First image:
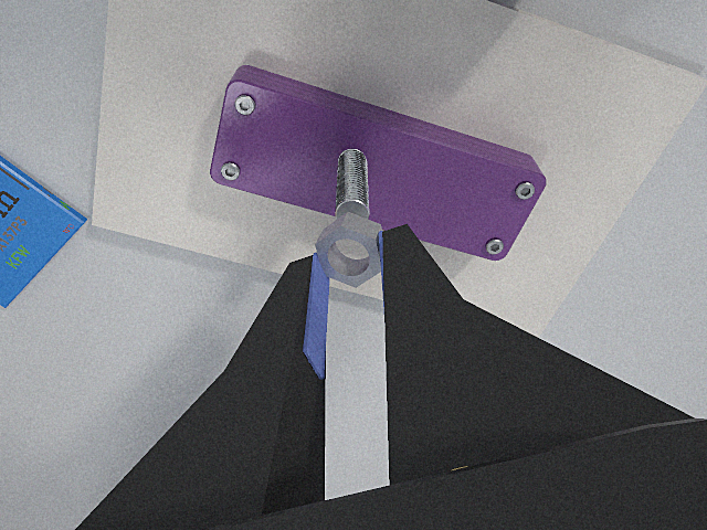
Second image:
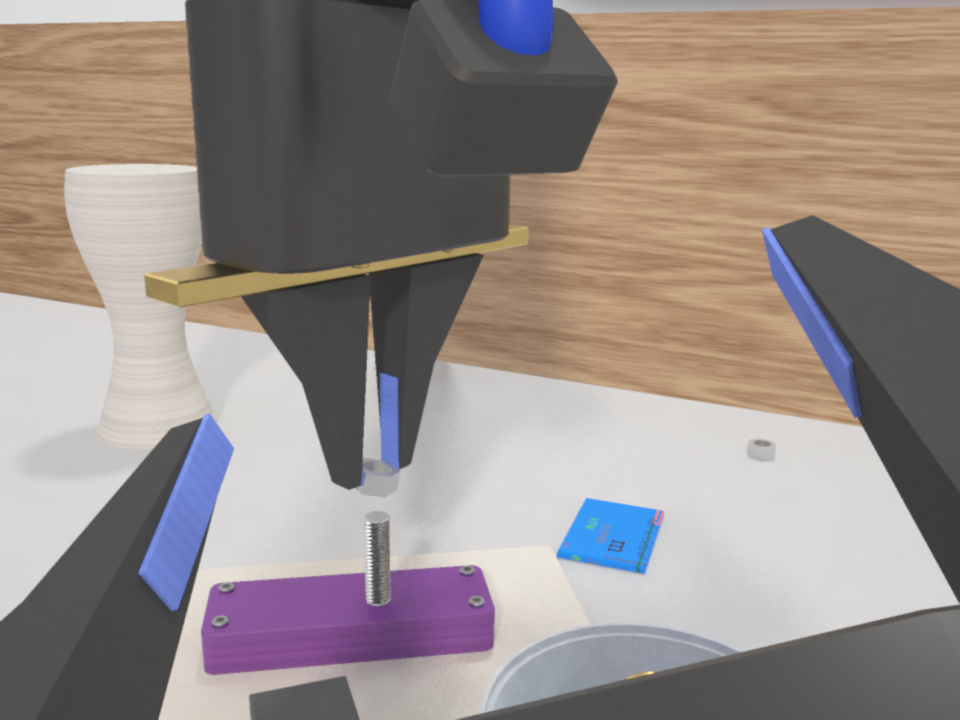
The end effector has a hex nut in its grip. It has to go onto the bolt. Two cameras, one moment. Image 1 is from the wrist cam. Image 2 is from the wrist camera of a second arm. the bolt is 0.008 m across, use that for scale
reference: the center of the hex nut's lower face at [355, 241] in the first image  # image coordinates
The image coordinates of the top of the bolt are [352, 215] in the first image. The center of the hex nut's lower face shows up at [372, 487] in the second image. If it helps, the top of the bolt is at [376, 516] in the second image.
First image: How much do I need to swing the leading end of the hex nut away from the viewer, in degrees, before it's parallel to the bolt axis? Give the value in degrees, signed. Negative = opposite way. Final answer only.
-2
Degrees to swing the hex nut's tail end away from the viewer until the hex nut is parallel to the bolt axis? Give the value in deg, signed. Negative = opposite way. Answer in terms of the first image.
2
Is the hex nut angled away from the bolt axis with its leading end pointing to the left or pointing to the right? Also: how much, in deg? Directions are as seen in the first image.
right, 12°
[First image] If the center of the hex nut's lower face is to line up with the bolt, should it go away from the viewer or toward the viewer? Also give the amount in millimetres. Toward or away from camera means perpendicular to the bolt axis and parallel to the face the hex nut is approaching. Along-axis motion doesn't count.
toward, 1.4 mm
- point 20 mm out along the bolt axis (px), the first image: [352, 264]
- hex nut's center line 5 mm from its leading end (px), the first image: [350, 253]
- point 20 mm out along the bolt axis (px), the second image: [375, 456]
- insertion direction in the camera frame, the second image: [-0.02, 0.96, 0.29]
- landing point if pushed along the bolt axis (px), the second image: [373, 514]
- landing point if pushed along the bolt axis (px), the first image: [355, 220]
